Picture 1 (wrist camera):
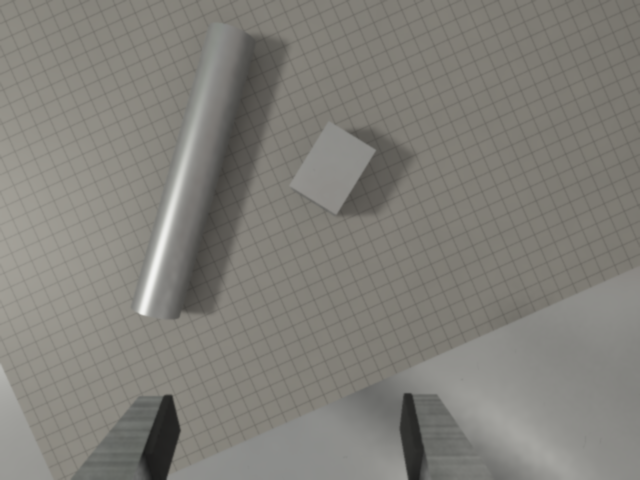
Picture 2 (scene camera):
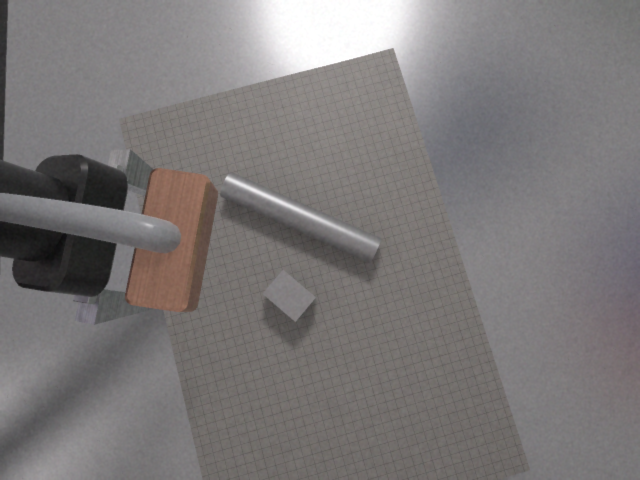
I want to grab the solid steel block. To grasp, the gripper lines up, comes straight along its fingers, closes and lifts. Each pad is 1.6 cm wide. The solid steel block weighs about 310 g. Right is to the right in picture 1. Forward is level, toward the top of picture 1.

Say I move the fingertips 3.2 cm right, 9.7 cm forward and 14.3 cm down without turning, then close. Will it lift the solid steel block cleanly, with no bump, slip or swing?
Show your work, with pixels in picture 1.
Open fingertips: (303, 157) and (415, 156)
Their height above the table: 2.0 cm
Way in: a finger hits the solid steel block at (301, 178).
Answer: No
